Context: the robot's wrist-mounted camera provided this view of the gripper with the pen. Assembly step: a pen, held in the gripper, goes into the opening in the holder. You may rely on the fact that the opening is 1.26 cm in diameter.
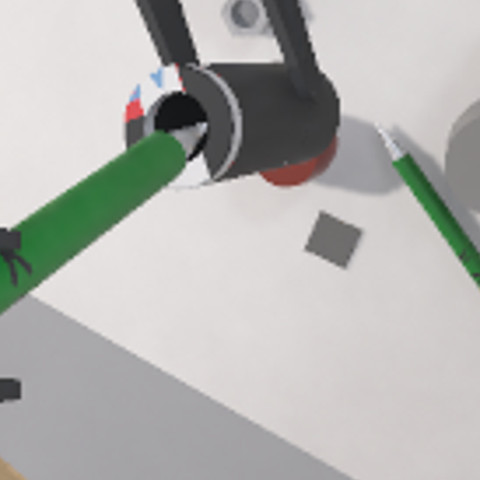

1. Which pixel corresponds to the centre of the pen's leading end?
(205, 125)
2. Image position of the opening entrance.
(176, 128)
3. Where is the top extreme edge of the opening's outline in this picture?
(172, 91)
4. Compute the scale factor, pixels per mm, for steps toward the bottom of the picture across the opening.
5.8
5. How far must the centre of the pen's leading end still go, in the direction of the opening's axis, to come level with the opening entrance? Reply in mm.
2 mm
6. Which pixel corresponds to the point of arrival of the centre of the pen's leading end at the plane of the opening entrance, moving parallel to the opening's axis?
(211, 124)
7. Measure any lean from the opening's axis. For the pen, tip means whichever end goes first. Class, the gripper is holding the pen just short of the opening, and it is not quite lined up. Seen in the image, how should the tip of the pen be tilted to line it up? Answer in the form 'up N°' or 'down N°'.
down 13°
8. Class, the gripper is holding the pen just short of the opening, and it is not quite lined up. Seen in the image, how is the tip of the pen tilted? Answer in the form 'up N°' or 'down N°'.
up 13°
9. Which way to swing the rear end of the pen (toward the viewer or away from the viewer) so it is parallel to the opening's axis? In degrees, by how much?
Away, 1 degree
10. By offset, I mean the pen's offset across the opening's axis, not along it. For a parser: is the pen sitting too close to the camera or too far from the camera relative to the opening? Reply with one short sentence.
It is too close to the camera.
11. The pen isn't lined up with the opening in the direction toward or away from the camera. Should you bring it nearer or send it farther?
Farther
